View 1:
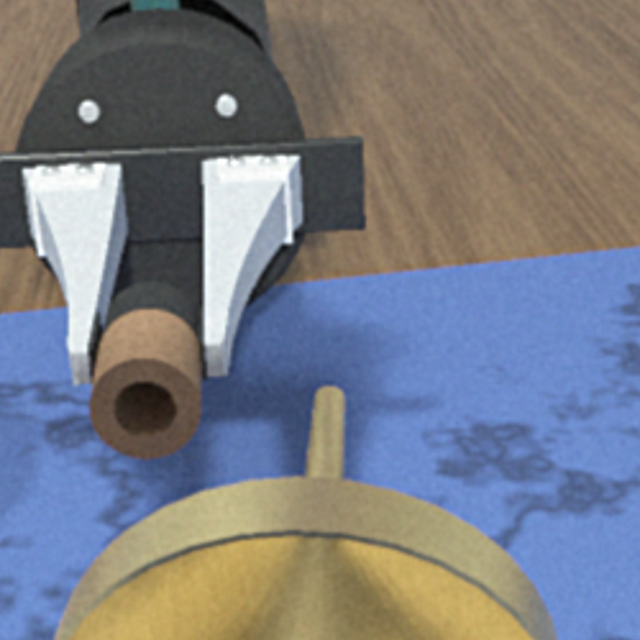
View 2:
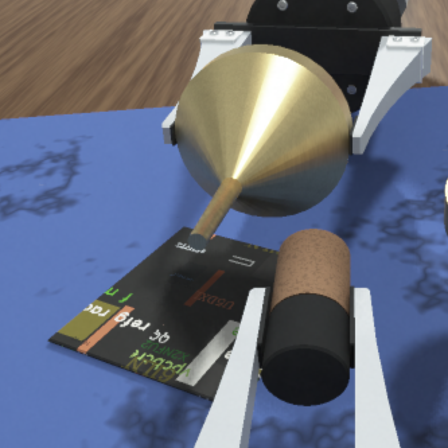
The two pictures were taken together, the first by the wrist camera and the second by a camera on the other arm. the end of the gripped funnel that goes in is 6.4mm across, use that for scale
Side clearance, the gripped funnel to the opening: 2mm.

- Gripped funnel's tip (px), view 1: (329, 399)
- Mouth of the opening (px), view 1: (145, 409)
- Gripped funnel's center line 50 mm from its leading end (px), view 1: (316, 587)
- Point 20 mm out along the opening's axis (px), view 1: (140, 461)
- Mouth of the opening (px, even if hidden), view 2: (314, 257)
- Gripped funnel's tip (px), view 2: (197, 241)
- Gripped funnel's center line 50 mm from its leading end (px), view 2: (246, 162)
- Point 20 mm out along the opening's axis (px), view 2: (317, 212)
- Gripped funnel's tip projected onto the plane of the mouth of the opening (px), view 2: (193, 253)
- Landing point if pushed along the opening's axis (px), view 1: (327, 388)
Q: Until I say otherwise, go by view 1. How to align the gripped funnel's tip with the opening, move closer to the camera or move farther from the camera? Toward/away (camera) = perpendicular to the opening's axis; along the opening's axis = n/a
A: Farther
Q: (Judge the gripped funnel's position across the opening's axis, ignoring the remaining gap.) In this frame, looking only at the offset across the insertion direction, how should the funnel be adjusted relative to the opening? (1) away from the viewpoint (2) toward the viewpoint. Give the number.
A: 1
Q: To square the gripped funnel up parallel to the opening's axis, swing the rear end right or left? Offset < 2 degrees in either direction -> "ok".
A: Right
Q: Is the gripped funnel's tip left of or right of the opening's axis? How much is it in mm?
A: Right, 30.6 mm
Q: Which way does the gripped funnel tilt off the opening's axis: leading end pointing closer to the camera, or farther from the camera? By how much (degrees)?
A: Closer, 7 degrees
